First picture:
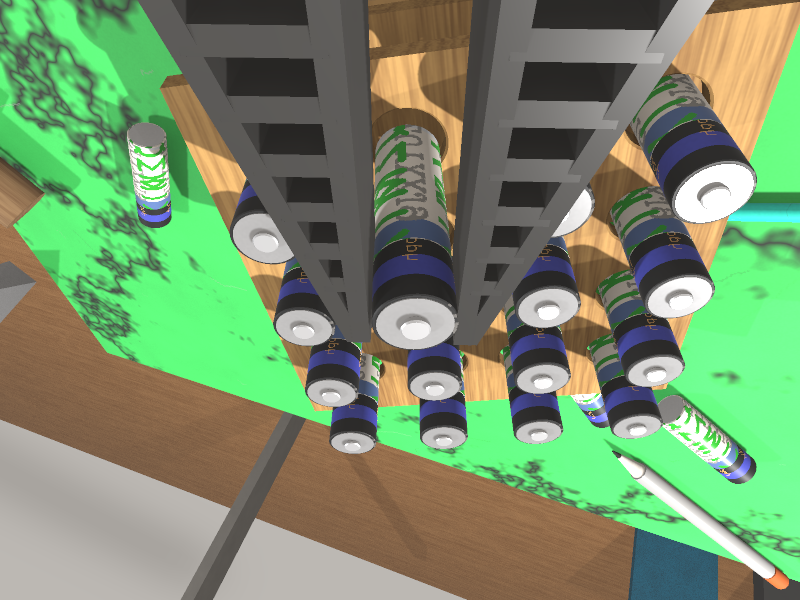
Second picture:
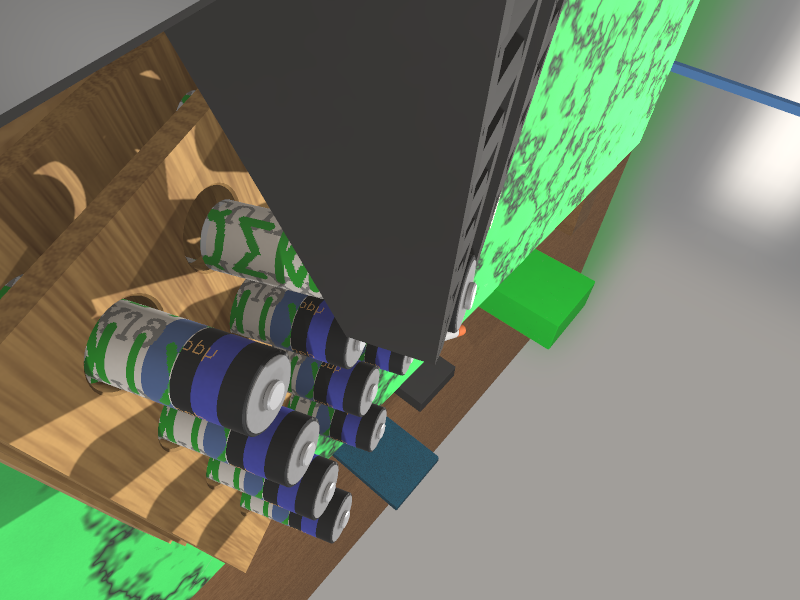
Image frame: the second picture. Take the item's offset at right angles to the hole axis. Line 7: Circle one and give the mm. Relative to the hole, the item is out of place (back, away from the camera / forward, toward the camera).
Back, away from the camera, 0.9 mm

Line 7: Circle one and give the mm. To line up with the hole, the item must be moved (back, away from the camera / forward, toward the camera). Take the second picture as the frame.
Forward, toward the camera, 0.9 mm

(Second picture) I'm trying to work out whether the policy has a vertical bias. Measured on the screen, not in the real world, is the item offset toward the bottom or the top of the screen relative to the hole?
Bottom

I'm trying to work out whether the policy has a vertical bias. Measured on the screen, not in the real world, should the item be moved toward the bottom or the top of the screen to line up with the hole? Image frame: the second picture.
Top

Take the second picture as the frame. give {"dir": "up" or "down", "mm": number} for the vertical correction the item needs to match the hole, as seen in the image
{"dir": "up", "mm": 0.8}
